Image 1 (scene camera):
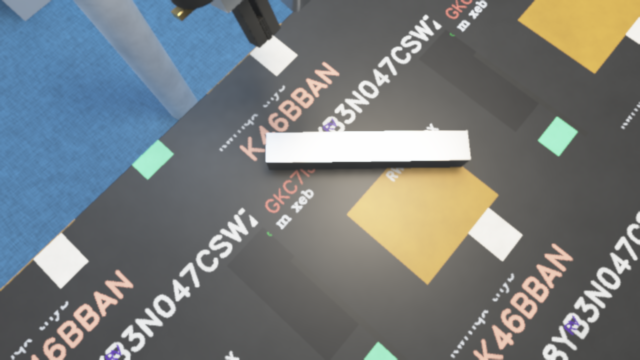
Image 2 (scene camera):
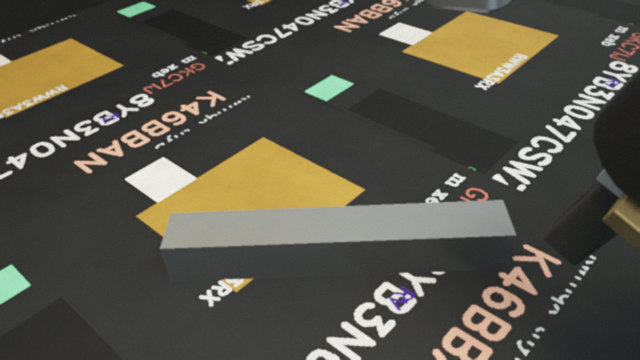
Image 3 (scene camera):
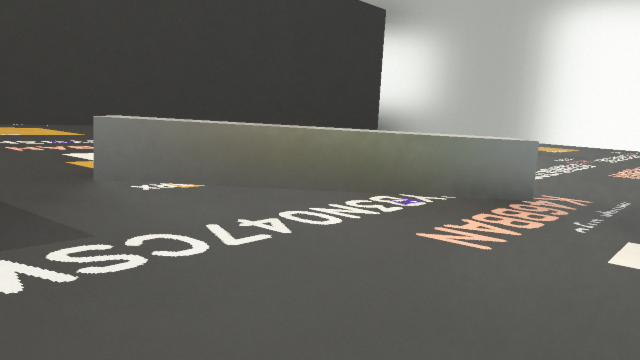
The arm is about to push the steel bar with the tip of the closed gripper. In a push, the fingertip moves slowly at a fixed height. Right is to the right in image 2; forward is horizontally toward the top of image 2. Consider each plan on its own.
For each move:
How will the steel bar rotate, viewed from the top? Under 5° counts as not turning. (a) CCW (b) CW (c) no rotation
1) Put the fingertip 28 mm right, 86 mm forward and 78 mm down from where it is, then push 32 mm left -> c
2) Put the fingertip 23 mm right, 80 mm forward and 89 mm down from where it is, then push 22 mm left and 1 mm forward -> c
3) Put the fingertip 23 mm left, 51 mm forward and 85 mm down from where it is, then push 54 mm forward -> a
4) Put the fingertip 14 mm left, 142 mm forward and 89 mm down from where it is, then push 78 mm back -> b
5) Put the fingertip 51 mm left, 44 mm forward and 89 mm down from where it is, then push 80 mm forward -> a
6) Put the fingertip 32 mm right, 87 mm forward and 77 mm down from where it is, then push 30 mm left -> c
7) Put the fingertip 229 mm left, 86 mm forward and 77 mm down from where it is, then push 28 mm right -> c
